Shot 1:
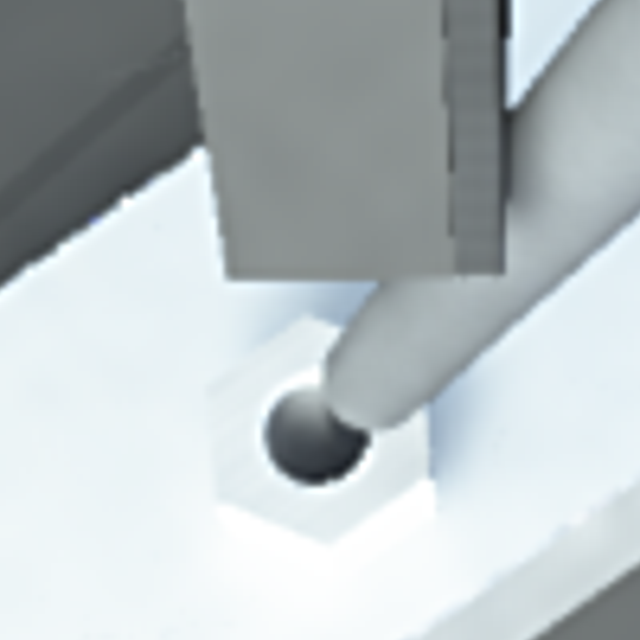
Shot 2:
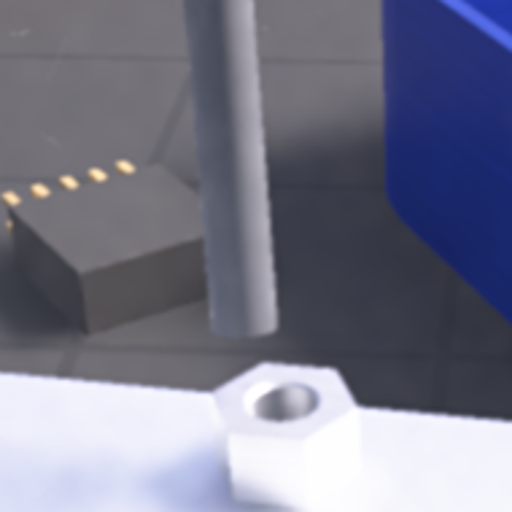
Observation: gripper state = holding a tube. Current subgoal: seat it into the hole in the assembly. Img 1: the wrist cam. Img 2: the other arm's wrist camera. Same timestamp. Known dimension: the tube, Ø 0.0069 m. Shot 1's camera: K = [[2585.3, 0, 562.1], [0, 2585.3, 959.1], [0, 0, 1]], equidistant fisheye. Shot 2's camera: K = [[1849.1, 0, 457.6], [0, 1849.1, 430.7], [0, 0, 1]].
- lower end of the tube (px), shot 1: [375, 377]
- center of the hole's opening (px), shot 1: [316, 431]
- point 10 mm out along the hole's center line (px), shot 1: [302, 385]
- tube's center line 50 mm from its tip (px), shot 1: [536, 204]
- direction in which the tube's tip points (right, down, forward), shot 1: [-0.21, -0.07, 0.98]
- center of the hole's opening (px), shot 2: [283, 401]
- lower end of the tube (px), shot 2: [244, 328]
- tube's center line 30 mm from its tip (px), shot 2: [221, 43]
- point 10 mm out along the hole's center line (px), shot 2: [277, 321]
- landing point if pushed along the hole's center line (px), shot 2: [249, 389]
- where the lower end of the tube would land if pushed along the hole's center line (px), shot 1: [383, 413]

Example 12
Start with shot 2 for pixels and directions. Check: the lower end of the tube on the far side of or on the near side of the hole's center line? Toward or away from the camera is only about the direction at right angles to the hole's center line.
far side

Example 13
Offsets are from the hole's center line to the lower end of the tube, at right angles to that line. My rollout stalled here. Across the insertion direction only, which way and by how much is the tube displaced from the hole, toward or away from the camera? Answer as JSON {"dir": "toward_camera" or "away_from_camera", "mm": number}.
{"dir": "away_from_camera", "mm": 3}

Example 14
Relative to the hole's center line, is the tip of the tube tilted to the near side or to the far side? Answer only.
near side

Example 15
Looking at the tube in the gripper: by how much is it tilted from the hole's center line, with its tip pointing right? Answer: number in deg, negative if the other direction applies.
0

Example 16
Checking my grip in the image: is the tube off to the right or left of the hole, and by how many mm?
Left, 4 mm

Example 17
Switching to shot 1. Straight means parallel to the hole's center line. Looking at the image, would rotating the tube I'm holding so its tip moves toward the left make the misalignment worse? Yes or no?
Yes

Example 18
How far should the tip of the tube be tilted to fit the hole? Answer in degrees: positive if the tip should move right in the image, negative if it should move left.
+9°
